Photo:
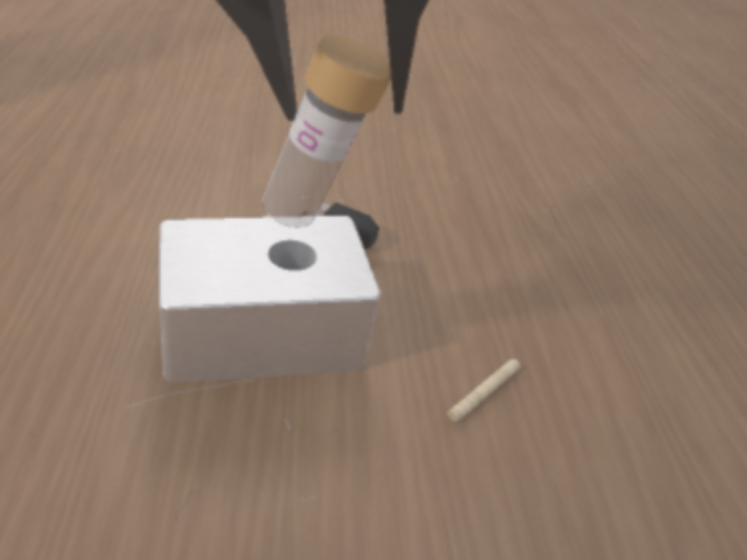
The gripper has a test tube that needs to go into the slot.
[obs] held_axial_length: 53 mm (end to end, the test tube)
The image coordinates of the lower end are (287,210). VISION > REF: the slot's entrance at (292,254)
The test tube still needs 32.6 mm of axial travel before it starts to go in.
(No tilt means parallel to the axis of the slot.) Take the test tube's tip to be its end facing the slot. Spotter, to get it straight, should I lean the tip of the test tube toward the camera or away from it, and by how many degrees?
Toward the camera, 3°
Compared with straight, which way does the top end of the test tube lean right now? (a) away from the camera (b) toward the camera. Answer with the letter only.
b
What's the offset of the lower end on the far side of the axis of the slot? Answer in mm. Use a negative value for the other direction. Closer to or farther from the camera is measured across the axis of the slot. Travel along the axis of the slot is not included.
-19.3
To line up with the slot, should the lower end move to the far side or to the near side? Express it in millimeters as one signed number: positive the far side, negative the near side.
19.3
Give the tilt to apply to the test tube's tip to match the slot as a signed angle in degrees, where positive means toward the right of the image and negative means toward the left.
+15°
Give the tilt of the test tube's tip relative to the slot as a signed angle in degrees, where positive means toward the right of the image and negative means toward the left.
-15°
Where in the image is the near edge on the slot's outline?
(290,271)
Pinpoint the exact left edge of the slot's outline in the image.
(267,252)
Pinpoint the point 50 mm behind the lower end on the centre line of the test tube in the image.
(352,67)
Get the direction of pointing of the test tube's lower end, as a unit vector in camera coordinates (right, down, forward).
[-0.32, 0.70, 0.64]
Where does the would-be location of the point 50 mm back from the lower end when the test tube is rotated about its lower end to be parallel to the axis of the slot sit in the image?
(303,51)
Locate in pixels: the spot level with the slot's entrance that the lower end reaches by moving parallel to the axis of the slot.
(280,289)
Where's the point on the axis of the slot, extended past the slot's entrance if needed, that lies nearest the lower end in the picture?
(300,177)
